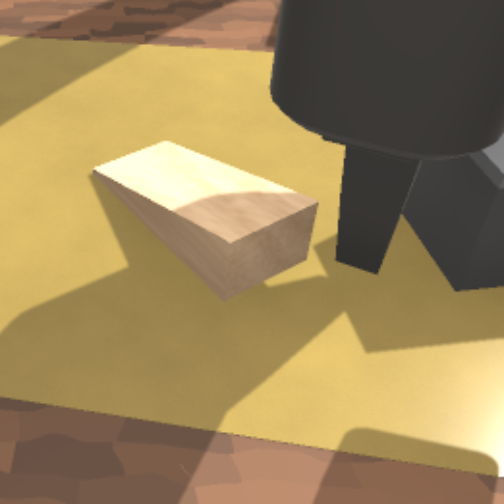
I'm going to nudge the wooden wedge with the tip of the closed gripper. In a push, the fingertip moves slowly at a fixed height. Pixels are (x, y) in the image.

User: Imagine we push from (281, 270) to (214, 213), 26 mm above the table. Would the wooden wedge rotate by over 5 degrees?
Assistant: Yes
